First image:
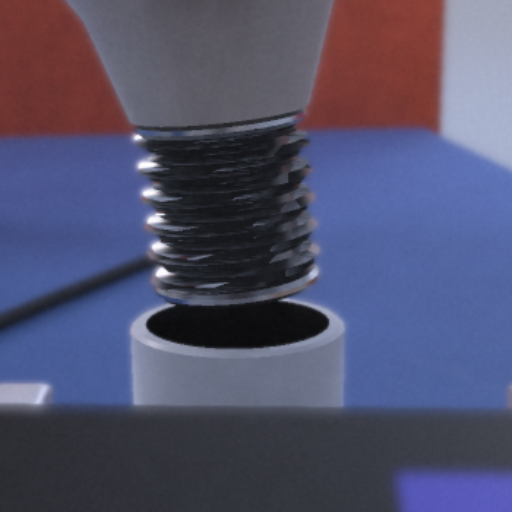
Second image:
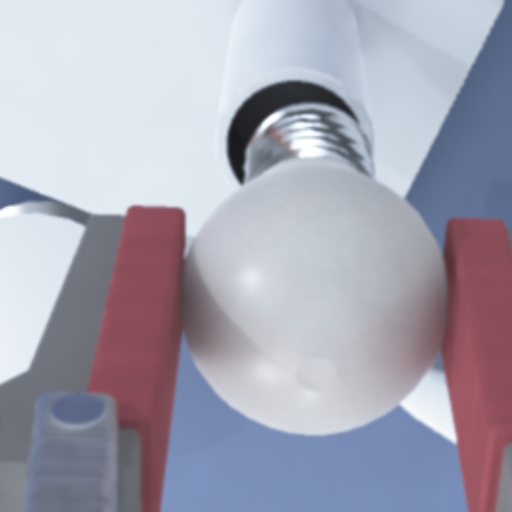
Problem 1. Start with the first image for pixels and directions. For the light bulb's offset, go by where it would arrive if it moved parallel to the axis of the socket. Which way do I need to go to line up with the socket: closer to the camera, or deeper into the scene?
Deeper into the scene.

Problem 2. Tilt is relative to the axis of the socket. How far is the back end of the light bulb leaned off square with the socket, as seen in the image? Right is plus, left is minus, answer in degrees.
-5°
